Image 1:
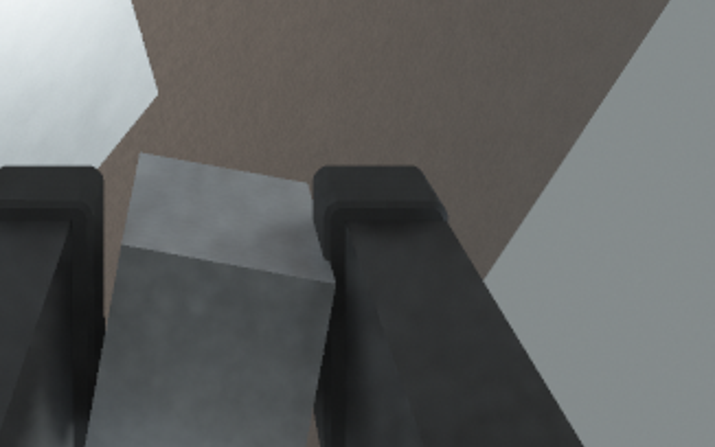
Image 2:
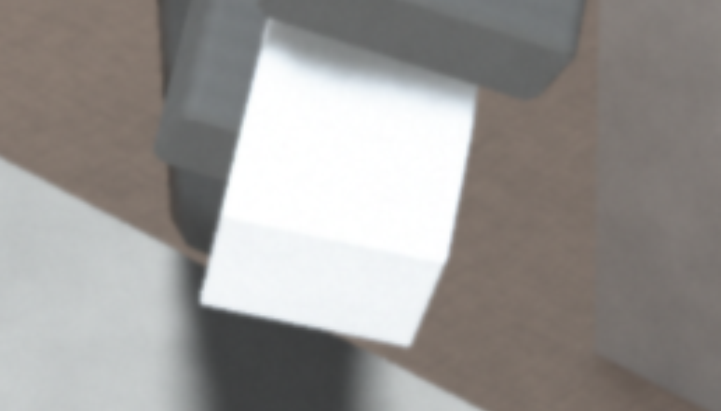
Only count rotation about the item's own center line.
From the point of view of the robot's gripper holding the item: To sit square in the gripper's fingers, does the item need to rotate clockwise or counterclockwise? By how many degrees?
10 degrees counterclockwise

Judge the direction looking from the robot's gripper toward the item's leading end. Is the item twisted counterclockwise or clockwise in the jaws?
Clockwise

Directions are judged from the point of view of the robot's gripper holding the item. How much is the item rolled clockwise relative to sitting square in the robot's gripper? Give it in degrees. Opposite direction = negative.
10

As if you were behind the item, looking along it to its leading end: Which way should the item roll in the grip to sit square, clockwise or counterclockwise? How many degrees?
10 degrees counterclockwise
